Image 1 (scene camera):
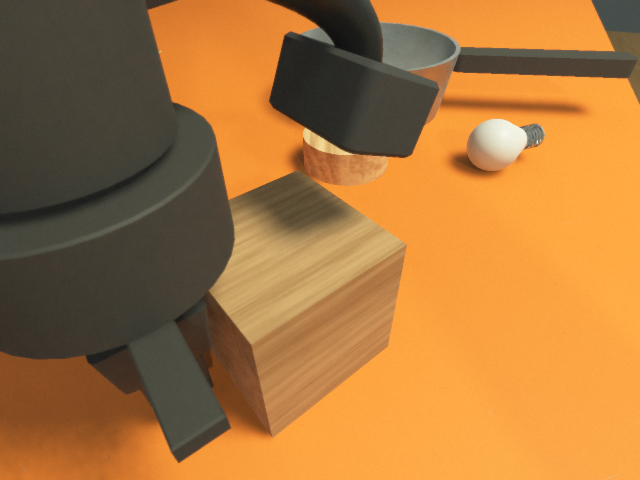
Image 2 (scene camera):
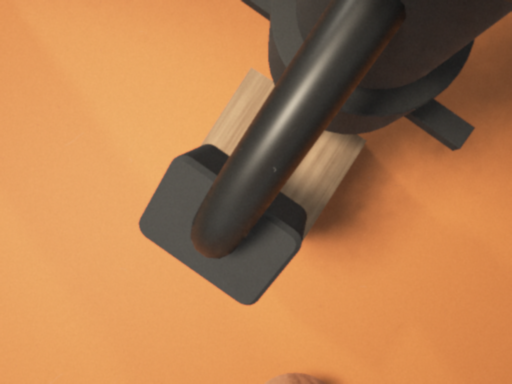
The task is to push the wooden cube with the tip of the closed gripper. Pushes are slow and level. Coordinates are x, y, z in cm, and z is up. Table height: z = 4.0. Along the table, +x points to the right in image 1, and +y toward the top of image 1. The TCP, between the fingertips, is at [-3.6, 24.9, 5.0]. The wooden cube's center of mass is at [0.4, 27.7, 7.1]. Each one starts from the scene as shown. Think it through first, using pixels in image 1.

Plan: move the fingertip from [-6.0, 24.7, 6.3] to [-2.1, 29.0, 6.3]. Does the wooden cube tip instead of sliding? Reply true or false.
Center of mass: [286, 294]
Path: [105, 374] to [234, 283]
The push is 2.3 cm up, and the edge of the base is 3.3 cm past the center of mass.
Tipping takes table friction over about 1.4, and most tables have less.
Answer: false

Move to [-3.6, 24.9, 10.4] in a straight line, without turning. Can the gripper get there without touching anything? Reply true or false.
Path of the gripper's tip: [180, 387] to [134, 295]
Height above the table: 1.0 cm to 6.4 cm
Nothing is in the way.
Answer: true
